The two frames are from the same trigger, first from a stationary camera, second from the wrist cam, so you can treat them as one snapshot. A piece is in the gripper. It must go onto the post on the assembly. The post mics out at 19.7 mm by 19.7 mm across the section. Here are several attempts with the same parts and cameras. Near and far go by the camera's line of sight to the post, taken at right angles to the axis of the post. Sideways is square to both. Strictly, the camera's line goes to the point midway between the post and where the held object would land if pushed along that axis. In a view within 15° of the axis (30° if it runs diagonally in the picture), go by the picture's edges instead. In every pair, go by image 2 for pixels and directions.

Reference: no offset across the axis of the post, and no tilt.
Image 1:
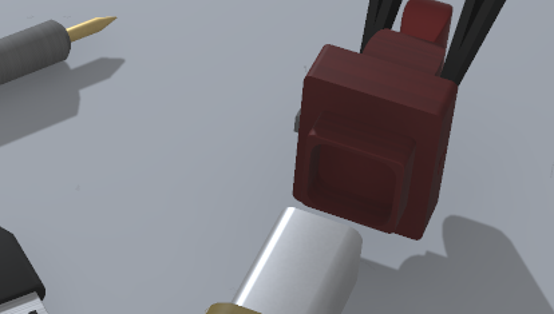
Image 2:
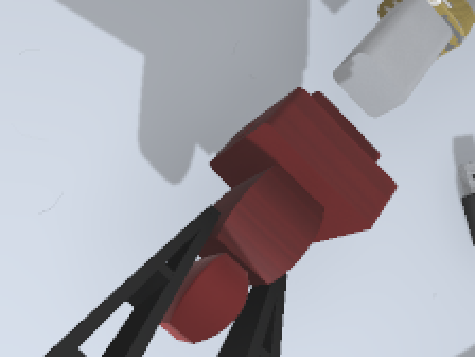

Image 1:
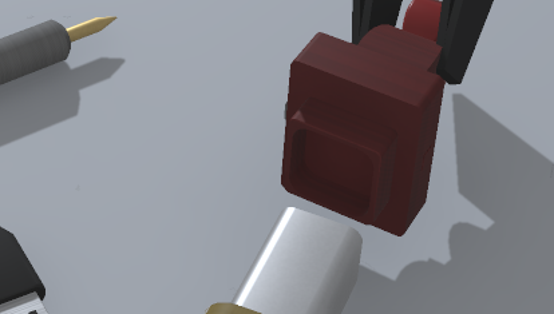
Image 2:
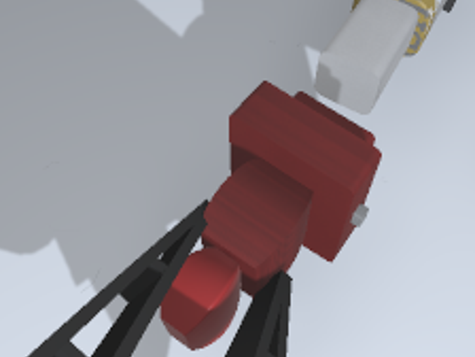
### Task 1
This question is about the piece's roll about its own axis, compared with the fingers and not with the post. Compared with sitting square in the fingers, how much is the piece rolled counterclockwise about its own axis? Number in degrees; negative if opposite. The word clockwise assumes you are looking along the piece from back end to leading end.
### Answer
27.0
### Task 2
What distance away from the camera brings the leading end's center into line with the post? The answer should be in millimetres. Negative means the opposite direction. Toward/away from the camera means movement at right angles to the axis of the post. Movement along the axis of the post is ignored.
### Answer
3
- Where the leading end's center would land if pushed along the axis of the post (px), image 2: [362, 87]
